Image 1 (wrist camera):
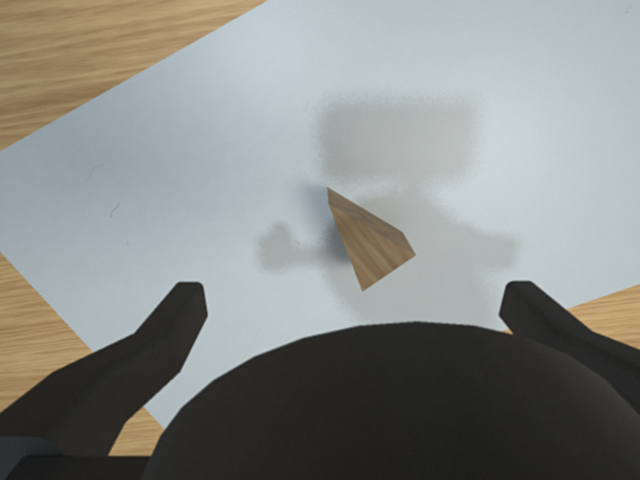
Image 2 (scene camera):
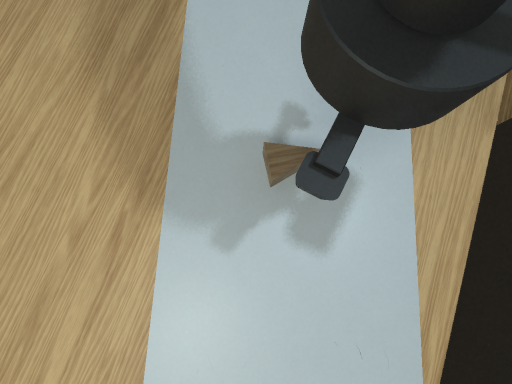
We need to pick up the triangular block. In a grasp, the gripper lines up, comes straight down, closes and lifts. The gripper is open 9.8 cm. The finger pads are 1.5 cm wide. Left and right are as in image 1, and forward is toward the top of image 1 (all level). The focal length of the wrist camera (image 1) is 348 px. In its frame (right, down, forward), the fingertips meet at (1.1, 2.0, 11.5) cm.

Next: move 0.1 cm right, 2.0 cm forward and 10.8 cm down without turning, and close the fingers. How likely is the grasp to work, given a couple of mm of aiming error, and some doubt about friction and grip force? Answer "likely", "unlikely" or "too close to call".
unlikely

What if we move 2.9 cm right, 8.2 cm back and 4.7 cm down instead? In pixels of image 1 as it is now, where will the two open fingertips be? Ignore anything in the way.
(304, 379) and (482, 378)

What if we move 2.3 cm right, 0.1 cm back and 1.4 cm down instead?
(279, 282) and (544, 281)
